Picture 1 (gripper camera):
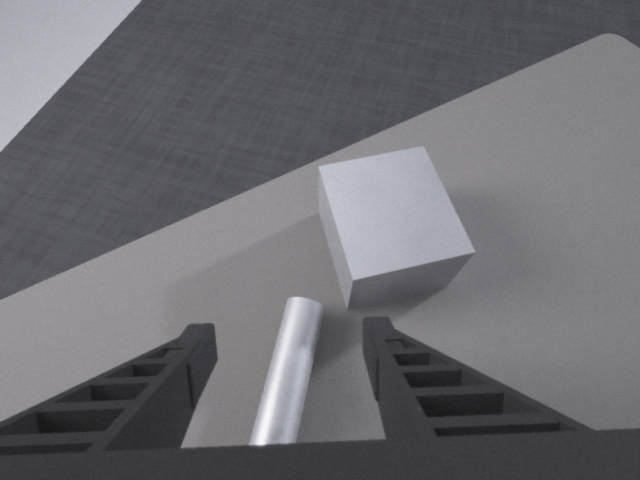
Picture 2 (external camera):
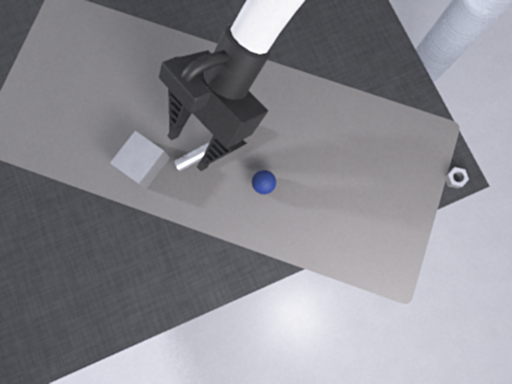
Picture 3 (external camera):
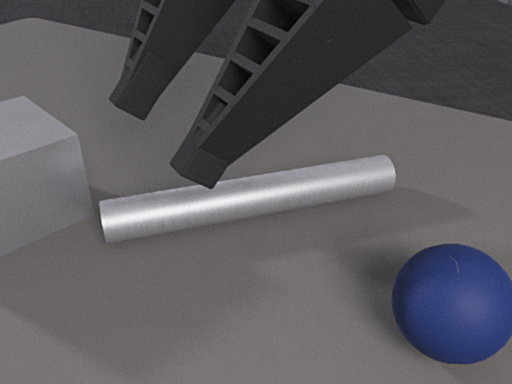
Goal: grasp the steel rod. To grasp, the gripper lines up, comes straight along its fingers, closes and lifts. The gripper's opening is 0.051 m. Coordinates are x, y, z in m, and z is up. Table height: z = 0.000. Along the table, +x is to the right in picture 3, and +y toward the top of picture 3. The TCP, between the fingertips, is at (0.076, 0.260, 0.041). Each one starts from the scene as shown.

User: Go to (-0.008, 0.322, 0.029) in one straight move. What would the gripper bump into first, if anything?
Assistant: The solid steel block

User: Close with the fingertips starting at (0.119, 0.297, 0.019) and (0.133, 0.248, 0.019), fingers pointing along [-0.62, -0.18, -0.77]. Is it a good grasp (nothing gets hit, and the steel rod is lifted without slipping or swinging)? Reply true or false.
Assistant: false

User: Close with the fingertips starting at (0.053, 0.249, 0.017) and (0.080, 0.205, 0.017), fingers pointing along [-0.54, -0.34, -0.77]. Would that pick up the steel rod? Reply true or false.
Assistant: false

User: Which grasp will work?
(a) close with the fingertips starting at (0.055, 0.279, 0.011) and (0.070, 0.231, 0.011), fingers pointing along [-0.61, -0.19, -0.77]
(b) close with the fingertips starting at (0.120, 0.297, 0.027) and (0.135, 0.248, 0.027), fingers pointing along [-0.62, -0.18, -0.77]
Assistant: (a)

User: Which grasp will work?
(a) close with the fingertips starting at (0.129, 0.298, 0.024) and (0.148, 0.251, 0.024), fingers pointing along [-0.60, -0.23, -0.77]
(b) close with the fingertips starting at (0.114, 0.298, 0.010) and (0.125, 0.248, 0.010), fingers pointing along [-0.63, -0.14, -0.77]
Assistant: (b)

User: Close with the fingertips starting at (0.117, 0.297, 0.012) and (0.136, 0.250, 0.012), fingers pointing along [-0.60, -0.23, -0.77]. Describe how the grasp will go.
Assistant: It's held firmly, and lifts cleanly.

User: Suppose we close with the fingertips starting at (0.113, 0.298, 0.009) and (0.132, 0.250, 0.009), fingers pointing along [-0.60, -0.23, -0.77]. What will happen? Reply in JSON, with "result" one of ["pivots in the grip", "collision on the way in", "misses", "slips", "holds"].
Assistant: {"result": "holds"}

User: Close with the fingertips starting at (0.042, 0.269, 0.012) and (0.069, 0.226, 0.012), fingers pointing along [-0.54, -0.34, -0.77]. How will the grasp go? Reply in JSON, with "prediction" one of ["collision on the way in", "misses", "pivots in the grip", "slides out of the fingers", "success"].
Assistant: {"prediction": "collision on the way in"}

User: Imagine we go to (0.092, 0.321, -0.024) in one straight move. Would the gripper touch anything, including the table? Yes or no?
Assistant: Yes

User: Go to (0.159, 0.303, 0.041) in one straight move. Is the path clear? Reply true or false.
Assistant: true
